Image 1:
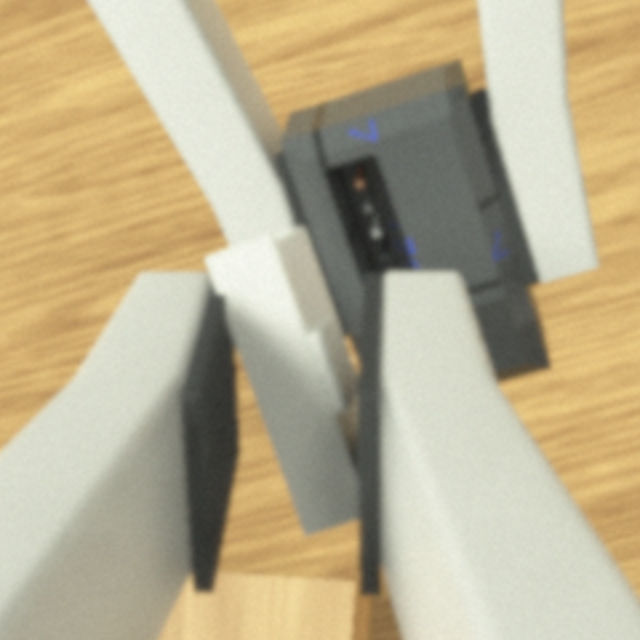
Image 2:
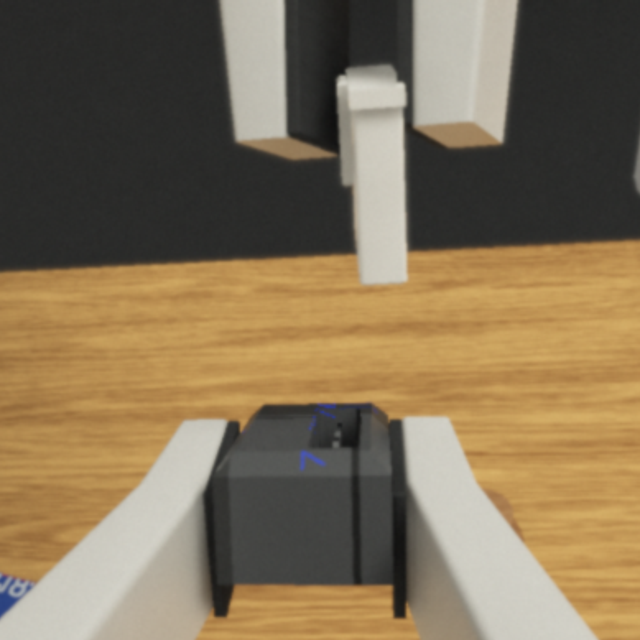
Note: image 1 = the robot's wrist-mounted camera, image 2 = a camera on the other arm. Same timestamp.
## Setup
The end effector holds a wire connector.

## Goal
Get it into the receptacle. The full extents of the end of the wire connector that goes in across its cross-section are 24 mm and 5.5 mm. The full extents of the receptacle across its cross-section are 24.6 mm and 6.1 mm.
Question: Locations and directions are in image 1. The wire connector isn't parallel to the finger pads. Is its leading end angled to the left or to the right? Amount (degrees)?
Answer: 4° right
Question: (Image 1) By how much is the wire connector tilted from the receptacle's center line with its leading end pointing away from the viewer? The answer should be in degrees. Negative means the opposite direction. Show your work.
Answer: Leading end at (319, 347)
20 mm back along its center line: (291, 382)
If it were straight, that would be at (303, 434)
The difference has a component of 47.1 px toward the viewer
At about 10.46 px/mm, that's 47.1 / 10.46 = 4.5 mm
Its rear end leans asin(4.5 / 20) = 13° that way, so its leading end points away from the viewer
So: 13
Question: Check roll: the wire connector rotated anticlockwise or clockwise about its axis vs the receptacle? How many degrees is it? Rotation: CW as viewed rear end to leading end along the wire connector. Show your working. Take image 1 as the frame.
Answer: Across its leading end, its midline runs from (278, 233) to (359, 460)
Matched to the receptacle, that would run from (282, 232) to (354, 461)
So it's rolled about 2° anticlockwise
So: 2° anticlockwise
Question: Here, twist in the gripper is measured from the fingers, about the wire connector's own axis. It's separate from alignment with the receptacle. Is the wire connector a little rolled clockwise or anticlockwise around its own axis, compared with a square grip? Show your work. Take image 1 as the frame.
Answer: Across its leading end, its midline runs from (278, 233) to (359, 460)
Square in the fingers, that would run from (318, 227) to (319, 466)
So it's rolled about 19° anticlockwise
So: anticlockwise
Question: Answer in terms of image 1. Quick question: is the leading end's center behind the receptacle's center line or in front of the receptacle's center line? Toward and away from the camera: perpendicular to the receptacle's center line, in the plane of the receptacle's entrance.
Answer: behind
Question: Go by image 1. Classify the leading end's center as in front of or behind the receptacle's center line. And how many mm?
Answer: 2.1 mm behind
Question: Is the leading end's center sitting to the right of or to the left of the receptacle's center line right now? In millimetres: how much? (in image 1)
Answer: 5.6 mm left
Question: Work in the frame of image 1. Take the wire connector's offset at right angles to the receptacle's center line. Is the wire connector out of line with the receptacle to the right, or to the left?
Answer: left
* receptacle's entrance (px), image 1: (384, 261)
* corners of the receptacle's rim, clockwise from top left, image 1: (323, 169), (376, 152), (442, 351), (391, 365)
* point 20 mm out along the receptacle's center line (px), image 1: (378, 327)
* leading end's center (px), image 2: (378, 256)
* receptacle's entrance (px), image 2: (336, 426)
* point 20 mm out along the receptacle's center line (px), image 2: (333, 275)
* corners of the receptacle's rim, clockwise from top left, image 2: (319, 408), (361, 408), (357, 447), (307, 448)
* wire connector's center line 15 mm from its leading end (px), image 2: (374, 137)
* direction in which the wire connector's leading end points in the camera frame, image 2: [0.07, 0.91, 0.40]
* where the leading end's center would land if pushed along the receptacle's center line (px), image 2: (381, 426)
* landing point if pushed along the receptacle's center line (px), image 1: (332, 272)
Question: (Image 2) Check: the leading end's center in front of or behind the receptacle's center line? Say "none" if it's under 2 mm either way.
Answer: none
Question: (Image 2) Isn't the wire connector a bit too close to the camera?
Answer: Yes
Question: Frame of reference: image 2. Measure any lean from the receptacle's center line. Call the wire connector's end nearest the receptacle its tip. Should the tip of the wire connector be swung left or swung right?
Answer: It should be swung left.
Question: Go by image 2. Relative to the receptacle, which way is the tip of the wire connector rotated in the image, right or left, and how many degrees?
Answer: Right, 2 degrees
